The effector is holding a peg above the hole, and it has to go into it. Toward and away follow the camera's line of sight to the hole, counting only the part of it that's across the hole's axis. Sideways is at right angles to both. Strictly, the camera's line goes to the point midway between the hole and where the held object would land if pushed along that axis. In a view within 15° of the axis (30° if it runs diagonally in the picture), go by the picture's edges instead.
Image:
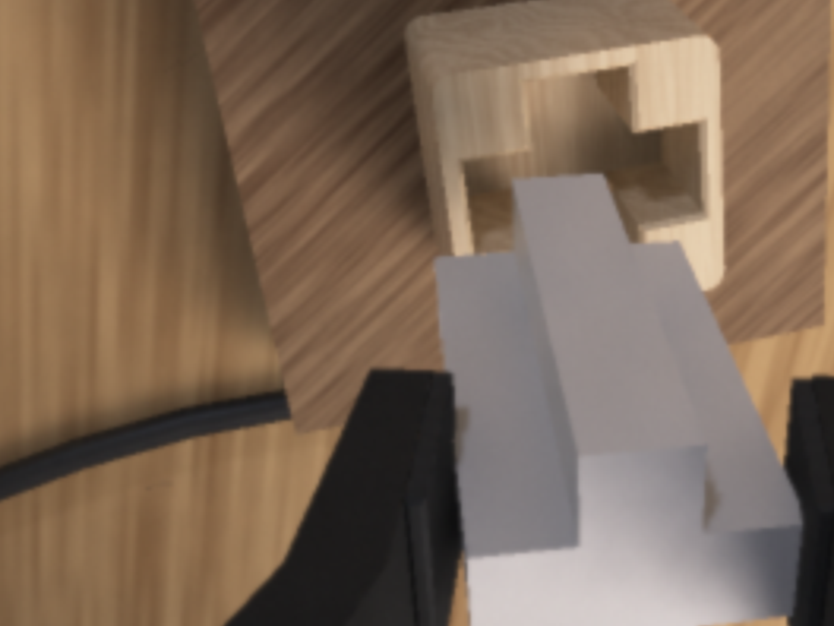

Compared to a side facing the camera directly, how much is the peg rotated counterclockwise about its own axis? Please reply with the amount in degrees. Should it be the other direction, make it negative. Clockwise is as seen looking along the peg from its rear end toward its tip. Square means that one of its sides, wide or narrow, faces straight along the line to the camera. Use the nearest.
-12
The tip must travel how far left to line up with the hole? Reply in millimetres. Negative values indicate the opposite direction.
-9.3
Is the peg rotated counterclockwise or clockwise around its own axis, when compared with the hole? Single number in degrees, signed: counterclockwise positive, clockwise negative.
-4
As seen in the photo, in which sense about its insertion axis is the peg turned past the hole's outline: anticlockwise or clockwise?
clockwise
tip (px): (559, 287)
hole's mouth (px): (588, 190)
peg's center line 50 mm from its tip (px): (632, 561)
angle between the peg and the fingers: 10 deg
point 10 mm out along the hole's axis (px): (608, 222)
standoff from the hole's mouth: 21.0 mm
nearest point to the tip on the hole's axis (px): (632, 260)
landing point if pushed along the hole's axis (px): (522, 214)
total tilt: 6 deg
